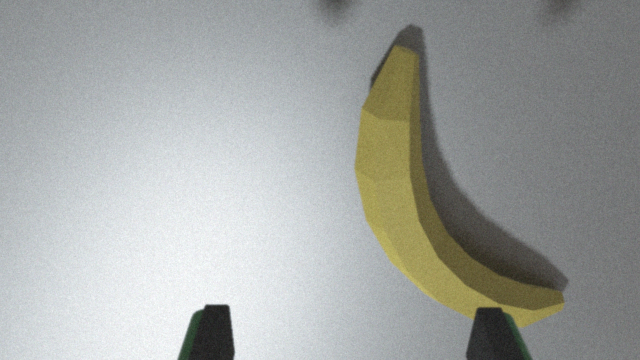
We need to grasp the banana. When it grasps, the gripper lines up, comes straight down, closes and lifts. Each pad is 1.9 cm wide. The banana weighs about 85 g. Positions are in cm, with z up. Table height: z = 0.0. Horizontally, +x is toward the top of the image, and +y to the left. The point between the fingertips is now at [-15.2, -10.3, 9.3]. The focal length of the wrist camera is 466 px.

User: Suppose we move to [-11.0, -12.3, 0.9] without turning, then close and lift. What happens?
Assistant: It's held firmly, and lifts cleanly.
